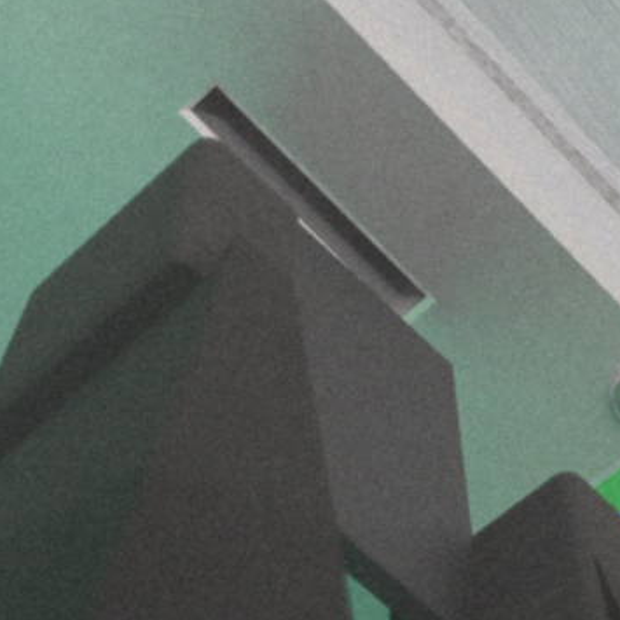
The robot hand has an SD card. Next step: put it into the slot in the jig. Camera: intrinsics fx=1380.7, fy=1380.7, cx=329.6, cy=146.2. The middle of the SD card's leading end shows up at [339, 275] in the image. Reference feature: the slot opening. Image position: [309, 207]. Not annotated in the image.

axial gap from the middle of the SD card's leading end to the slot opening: 5.7 mm
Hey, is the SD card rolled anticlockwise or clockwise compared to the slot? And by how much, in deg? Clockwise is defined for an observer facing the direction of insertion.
0°
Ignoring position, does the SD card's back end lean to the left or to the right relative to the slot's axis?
right
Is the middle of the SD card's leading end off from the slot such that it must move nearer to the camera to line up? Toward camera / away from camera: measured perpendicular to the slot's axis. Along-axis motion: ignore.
yes
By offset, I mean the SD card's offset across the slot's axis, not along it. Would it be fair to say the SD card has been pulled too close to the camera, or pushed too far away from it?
pushed
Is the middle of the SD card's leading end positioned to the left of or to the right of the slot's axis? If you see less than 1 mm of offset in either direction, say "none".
right
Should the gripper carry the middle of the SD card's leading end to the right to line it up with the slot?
no
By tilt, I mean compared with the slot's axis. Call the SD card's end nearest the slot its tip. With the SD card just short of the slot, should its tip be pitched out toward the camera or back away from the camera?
Back away from the camera
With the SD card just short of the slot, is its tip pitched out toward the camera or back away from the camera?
Out toward the camera
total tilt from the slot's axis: 5°
